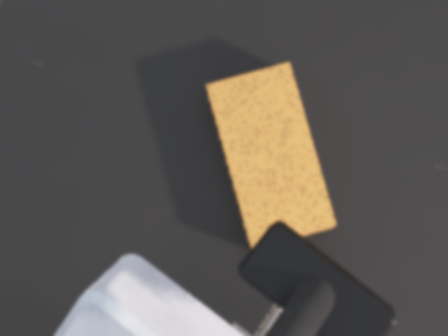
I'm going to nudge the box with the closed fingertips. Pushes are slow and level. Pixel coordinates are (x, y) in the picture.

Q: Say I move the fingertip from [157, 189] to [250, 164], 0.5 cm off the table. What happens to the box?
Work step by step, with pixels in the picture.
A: In the picture, it goes mostly right.
The center of mass is at [269, 157].
The push's line passes through the center of mass.
Pushing right, through the center of mass, slides it with almost no turn.
Answer: It slides along with almost no turn.
